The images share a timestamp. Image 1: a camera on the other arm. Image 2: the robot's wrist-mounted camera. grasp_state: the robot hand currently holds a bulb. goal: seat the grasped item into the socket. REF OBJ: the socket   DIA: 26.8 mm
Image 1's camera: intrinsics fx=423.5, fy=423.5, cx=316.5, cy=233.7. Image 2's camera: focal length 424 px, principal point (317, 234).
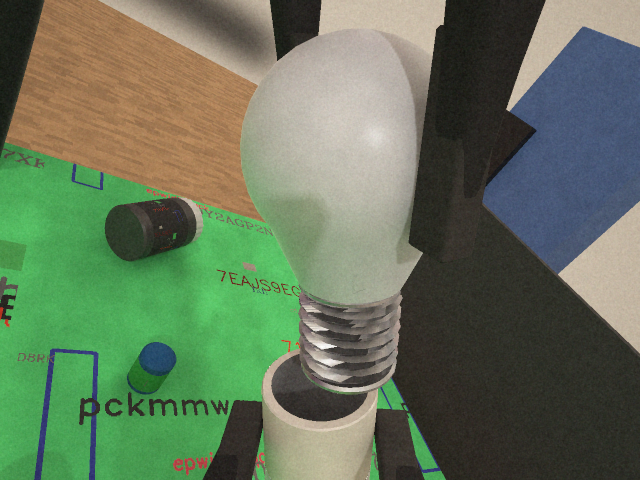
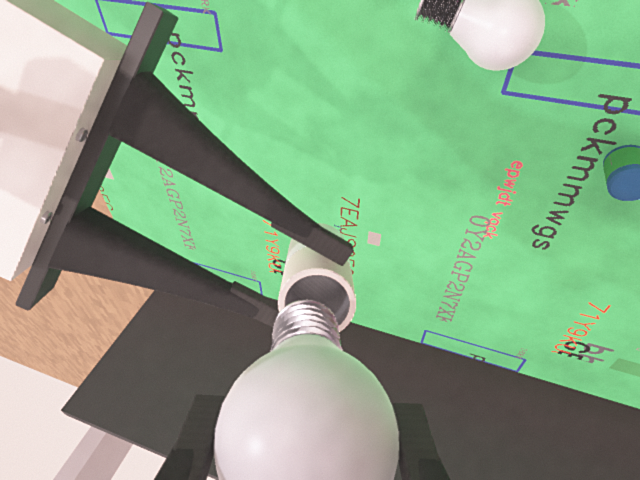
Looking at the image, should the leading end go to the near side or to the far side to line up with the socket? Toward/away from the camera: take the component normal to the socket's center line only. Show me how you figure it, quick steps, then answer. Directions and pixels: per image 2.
Image 2: leading end at (306, 327), socket at (317, 304)
Image 1: leading end at (347, 362), socket at (319, 382)
Let g be the gap along the axis, d the offset away from image 2's camera, and s the offset to the right in image 2
s ≈ -4.0 mm
In image 2 it looks 8.9 mm out along the axis: 0.48 g + 0.88 d + 0.02 s = 8.9
In image 1 it looks 5.2 mm out along the axis: 0.73 g + 0.33 d + 0.6 s = 5.2
Solving: g = 7.7 mm, d = 6.0 mm
Answer: Near side

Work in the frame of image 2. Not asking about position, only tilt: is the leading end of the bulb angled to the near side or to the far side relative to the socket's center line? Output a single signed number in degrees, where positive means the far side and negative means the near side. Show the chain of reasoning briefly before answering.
If it were straight, the bulb would be seen about 31° from end-on
It's seen about 31° from end-on
Its rear end leans 31 - 31 = 0°
Answer: 0

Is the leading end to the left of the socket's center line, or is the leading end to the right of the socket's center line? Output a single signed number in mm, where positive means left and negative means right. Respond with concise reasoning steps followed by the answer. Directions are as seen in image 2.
Leading end at (306, 327), socket at (317, 304)
Gap along the axis ≈ 7.6 mm
Pushed straight in, it lands at (306, 317)
Its miss has a component of 9.8 px left
Scale that way ≈ 2.44 px/mm
Offset = 9.8 / 2.44 = 4.0 mm
Answer: 4.0

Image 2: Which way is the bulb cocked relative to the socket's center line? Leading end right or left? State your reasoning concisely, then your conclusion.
Leading end at (306, 327)
50 mm back along its center line: (306, 420)
If it were straight, that would be at (299, 420)
The difference has a component of 7.0 px right
At about 3.52 px/mm, that's 7.0 / 3.52 = 2.0 mm
Its rear end leans asin(2.0 / 50) = 2° that way, so its leading end points left
Answer: Left

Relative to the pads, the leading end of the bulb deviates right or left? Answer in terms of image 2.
Left

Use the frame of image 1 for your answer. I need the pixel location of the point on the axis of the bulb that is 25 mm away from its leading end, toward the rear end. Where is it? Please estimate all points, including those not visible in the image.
(350, 279)

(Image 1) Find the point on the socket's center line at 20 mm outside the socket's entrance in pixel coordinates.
(321, 321)

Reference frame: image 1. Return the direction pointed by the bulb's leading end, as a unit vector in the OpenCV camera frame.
[0.00, 0.93, 0.37]

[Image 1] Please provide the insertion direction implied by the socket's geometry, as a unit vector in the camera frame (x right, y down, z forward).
[-0.02, 0.92, 0.40]

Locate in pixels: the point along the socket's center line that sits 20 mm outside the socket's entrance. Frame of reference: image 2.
(316, 331)

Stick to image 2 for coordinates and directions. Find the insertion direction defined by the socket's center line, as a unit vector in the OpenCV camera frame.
[0.01, -0.33, 0.95]

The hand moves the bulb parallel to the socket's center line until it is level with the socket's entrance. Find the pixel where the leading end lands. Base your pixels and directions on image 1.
(346, 385)

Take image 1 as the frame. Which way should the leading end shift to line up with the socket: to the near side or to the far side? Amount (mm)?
0.3 mm to the far side
